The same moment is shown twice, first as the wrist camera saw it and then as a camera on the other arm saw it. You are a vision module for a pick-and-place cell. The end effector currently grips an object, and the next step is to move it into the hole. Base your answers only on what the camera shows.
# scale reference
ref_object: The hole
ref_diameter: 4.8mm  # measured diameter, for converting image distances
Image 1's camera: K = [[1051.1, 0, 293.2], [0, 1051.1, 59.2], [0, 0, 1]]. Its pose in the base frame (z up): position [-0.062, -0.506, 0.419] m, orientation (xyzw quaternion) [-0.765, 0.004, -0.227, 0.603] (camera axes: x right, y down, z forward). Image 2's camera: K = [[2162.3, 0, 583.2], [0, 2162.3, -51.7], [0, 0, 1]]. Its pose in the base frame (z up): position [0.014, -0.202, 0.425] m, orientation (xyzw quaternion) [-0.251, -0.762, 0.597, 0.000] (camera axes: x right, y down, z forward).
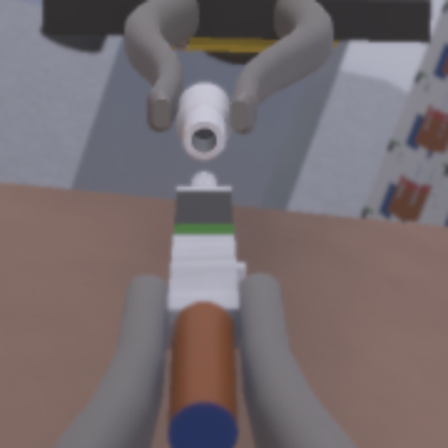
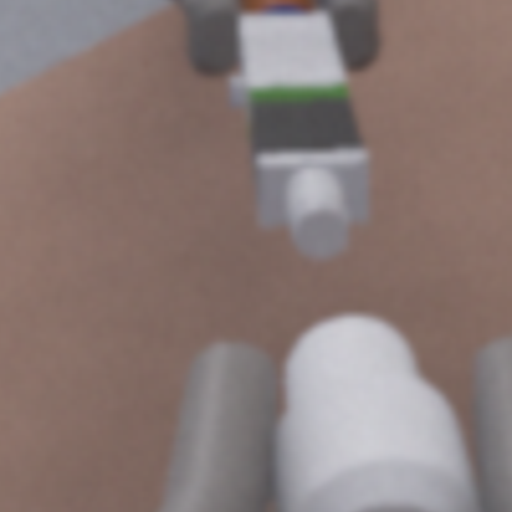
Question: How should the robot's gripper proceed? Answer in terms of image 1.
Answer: It's lined up and straight, so slide it straight in.
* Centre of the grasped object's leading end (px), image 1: [204, 183]
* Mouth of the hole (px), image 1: [204, 140]
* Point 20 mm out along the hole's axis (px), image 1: [204, 174]
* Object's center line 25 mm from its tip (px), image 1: [203, 242]
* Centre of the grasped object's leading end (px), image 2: [321, 233]
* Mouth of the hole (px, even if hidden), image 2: [350, 375]
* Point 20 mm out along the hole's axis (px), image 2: [326, 256]
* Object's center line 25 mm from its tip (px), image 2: [300, 126]
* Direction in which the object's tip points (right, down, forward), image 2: [0.19, 0.23, -0.95]
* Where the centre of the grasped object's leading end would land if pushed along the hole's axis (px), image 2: [350, 375]
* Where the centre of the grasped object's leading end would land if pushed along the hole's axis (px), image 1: [204, 140]
